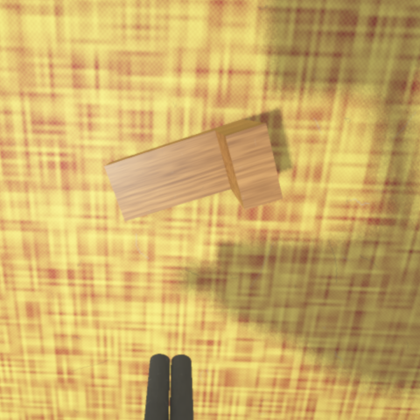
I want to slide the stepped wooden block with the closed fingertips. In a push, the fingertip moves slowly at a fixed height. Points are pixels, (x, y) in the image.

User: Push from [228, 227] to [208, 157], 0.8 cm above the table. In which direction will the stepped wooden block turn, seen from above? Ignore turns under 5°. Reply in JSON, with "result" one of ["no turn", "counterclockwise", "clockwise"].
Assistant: {"result": "counterclockwise"}
